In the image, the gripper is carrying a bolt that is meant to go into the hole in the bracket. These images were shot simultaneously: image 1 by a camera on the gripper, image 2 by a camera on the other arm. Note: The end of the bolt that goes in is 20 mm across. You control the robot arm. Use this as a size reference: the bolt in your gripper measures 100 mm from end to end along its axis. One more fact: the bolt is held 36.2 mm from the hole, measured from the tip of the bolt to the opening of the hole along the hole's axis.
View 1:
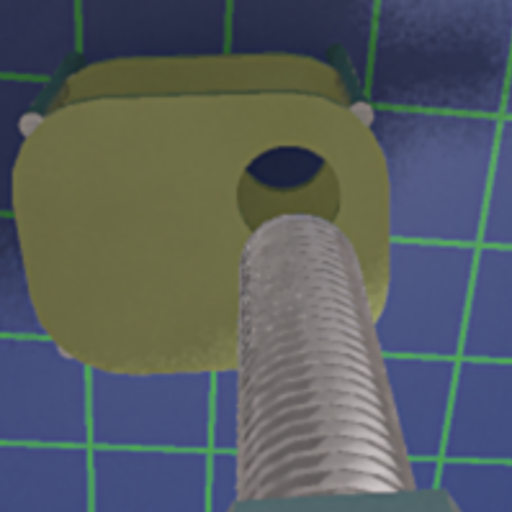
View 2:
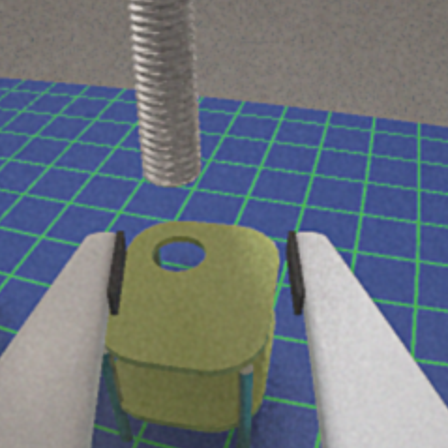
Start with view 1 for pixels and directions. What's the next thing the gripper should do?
It's lined up and straight, so slide it straight in.
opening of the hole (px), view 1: (289, 197)
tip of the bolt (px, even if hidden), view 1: (298, 268)
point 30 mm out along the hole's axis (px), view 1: (296, 254)
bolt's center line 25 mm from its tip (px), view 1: (306, 335)
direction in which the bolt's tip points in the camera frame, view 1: [-0.09, -0.51, 0.86]
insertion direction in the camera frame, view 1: [-0.09, -0.51, 0.86]
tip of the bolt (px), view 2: (172, 172)
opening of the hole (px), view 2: (178, 253)
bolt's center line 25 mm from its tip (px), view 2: (167, 106)
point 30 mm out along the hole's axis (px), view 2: (173, 187)
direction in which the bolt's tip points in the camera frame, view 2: [0.03, 0.84, 0.54]
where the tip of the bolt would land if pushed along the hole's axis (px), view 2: (178, 252)
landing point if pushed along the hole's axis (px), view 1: (289, 197)

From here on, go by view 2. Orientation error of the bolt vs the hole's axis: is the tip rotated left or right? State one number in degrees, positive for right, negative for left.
0
